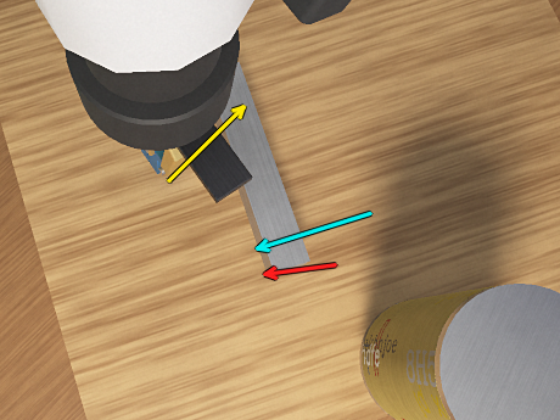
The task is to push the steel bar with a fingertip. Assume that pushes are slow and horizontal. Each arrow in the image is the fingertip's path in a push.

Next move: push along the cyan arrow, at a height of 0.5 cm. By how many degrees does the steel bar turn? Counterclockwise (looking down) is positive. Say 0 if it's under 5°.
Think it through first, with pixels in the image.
The push goes from [370, 213] to [257, 248].
In the image, it goes mostly left.
The center of mass is at [253, 168].
The push's line passes below the center of mass.
Pushing left, below the center of mass, turns it clockwise.
Answer: -25
